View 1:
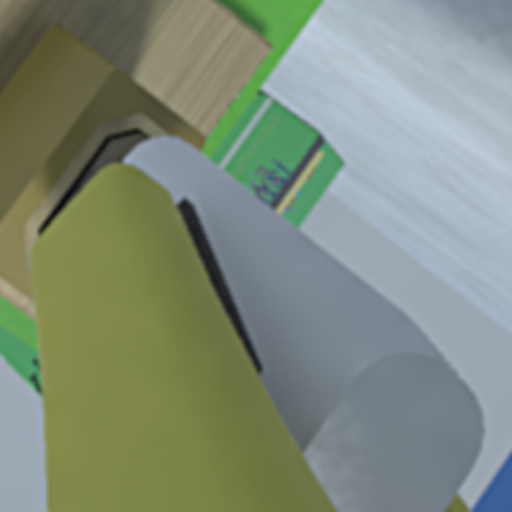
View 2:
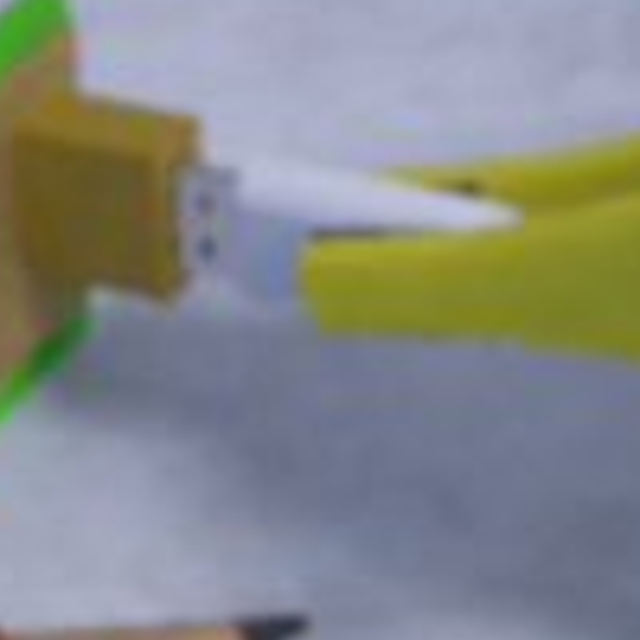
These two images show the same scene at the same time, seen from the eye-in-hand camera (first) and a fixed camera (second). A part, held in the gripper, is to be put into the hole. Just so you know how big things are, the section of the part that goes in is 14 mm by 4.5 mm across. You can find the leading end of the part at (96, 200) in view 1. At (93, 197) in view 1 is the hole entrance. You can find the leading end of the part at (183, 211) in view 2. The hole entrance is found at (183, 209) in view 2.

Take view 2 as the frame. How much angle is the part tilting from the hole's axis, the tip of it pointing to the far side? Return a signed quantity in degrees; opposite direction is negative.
0
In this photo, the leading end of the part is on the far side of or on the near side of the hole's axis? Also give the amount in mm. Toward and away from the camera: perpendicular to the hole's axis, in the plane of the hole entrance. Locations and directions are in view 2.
Near side, 0.2 mm
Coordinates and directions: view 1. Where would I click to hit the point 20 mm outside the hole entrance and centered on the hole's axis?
(178, 295)
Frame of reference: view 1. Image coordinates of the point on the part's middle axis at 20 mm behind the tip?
(183, 297)
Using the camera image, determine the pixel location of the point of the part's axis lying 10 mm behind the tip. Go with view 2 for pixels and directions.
(258, 227)
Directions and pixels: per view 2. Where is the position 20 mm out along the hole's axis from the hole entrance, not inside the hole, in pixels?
(333, 241)
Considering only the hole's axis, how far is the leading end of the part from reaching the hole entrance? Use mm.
0.2 mm
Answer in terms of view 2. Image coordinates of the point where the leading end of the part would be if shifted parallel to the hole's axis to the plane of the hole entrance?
(182, 210)
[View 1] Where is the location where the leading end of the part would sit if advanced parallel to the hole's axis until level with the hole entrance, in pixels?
(96, 199)
